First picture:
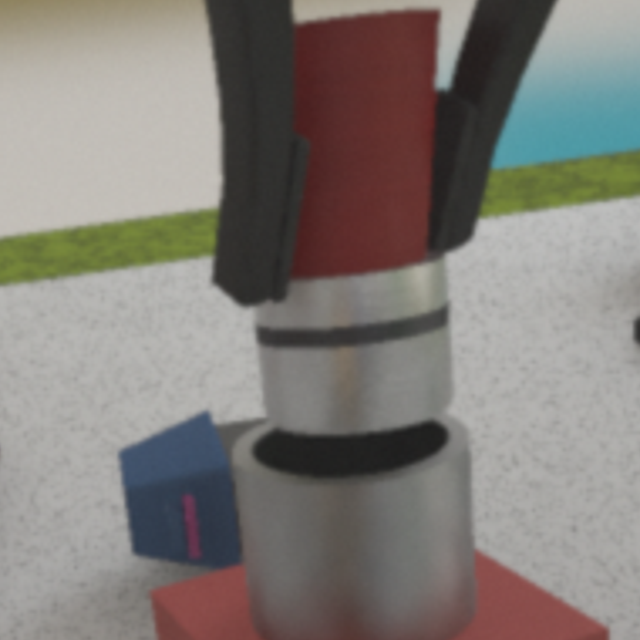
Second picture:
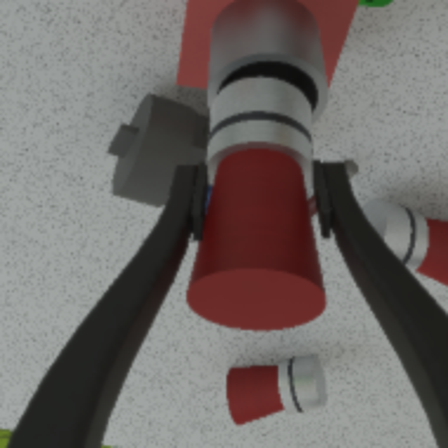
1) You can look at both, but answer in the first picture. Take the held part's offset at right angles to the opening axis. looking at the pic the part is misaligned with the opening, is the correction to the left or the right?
to the left
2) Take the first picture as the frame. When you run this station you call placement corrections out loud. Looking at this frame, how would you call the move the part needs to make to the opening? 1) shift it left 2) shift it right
1
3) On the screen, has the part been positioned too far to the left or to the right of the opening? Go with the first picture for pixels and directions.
It has been positioned too far to the right.
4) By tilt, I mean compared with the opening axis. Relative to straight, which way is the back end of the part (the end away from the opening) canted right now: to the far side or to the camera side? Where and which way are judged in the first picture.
Far side
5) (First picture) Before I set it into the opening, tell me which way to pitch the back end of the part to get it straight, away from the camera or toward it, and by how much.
Toward the camera by 5.3°
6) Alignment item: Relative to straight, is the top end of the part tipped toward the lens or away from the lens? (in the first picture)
The top end is tipped 5.3° away from the lens.
